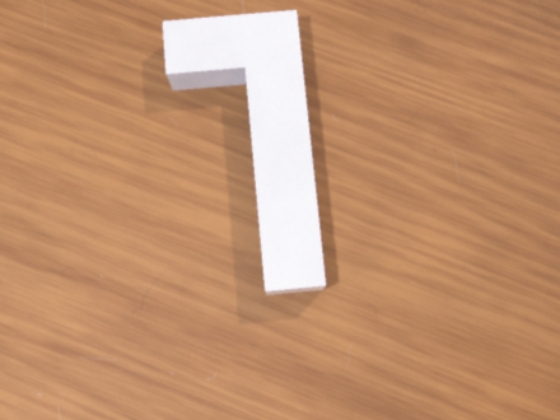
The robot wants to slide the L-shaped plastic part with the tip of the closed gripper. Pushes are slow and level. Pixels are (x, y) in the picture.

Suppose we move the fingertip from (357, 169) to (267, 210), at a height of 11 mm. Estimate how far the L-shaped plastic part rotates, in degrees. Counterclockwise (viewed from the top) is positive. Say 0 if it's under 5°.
-24
